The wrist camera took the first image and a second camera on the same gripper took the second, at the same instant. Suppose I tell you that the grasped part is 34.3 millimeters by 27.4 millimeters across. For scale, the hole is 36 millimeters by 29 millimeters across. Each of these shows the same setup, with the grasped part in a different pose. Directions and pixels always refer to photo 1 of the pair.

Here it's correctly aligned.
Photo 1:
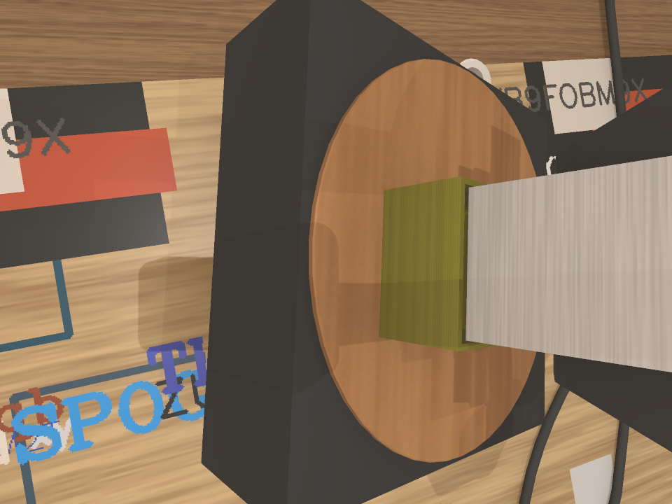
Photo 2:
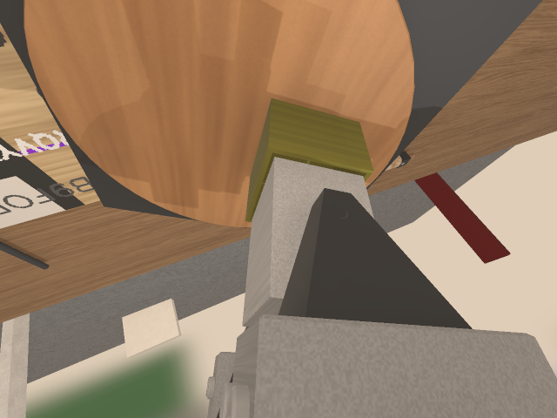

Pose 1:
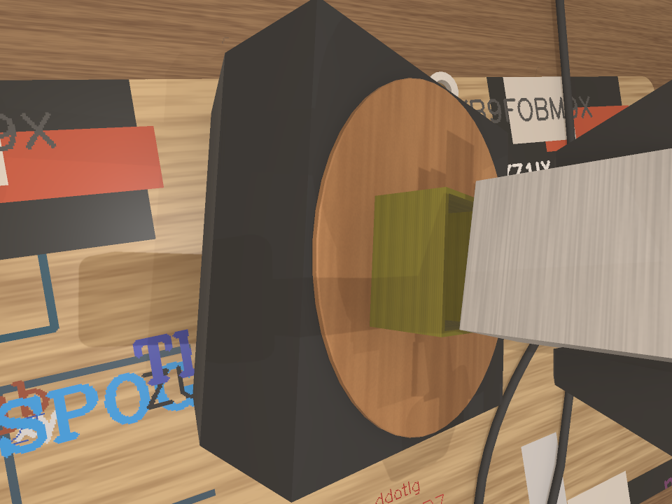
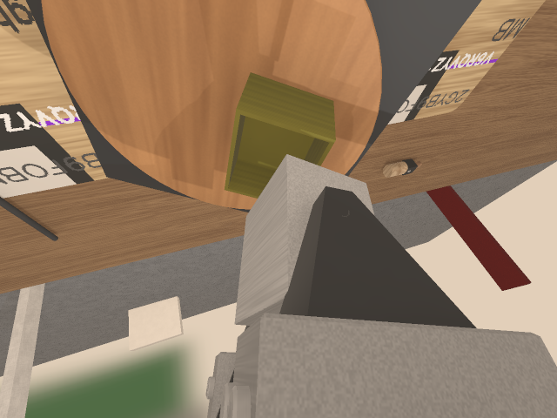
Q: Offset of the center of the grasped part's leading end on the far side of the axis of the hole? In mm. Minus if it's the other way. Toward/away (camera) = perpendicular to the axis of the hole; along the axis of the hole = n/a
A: -12
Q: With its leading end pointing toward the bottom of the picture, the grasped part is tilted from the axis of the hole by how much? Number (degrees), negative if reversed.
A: 1
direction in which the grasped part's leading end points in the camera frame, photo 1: [-0.65, 0.02, 0.76]

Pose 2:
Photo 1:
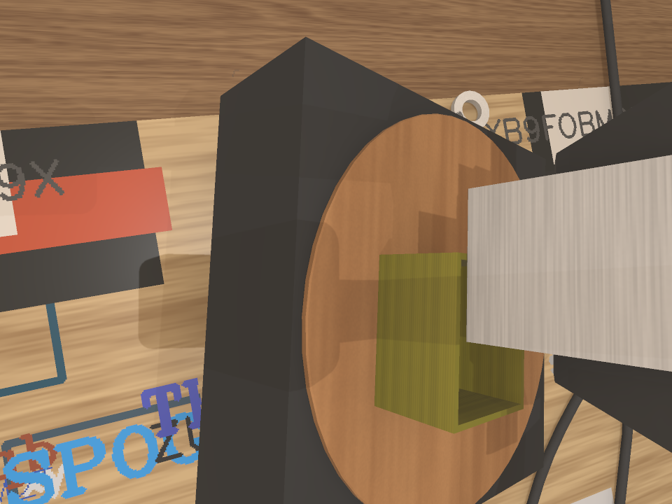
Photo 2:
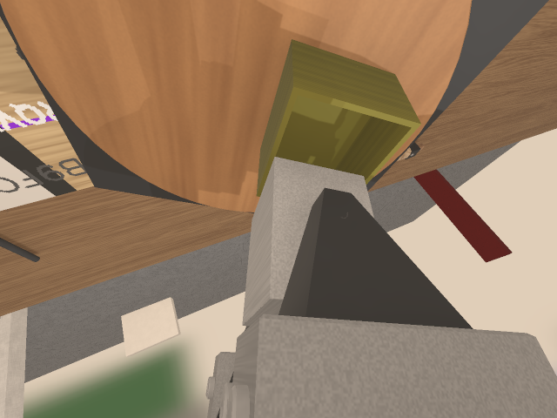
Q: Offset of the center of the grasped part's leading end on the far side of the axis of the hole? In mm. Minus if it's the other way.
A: 0
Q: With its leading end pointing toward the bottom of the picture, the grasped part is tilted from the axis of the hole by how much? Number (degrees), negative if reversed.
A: 0
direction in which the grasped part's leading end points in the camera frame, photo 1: [-0.65, 0.03, 0.76]

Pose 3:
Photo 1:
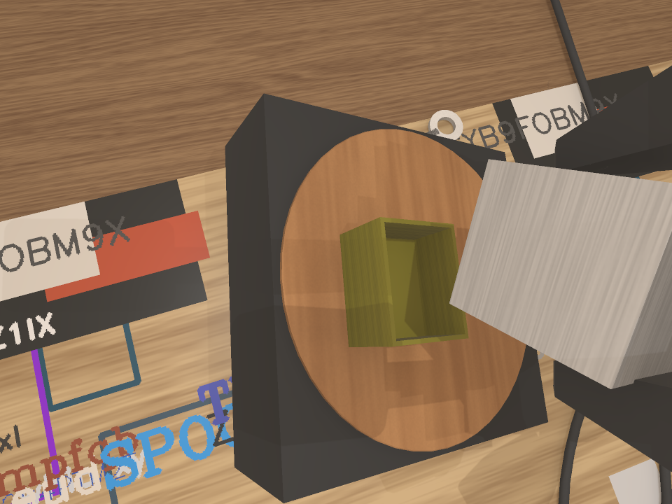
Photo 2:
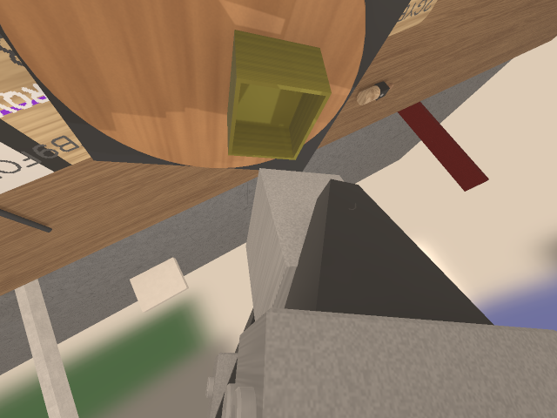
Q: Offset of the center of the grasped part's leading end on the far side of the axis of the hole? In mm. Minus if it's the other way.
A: -3
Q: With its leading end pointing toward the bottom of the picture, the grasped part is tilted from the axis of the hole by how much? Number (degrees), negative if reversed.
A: -28
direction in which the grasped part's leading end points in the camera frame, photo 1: [-0.50, -0.28, 0.82]

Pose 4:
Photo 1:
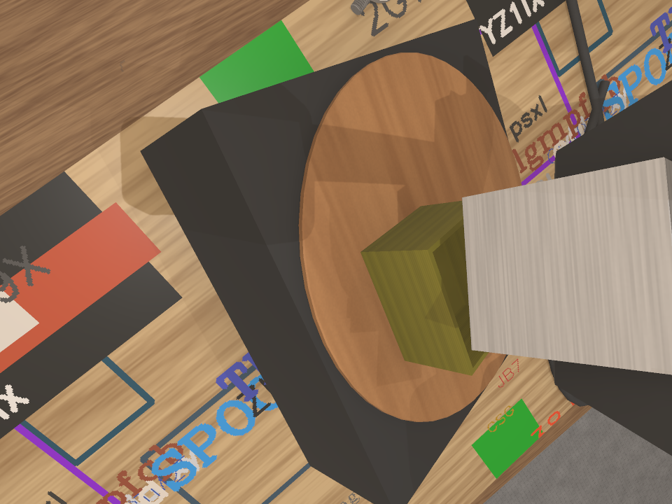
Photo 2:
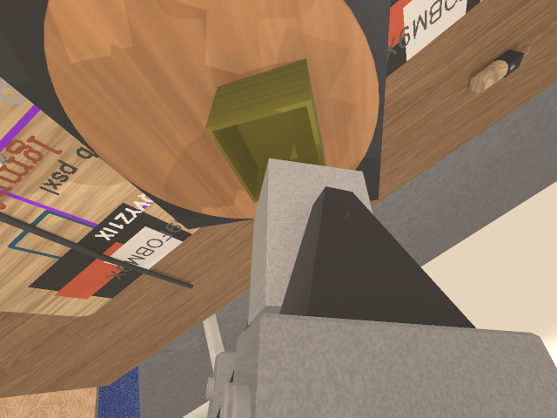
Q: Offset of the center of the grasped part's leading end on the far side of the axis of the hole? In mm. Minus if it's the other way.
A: -10
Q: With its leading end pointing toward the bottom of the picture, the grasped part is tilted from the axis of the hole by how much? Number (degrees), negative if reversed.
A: 3
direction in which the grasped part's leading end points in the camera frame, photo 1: [-0.63, 0.07, 0.77]
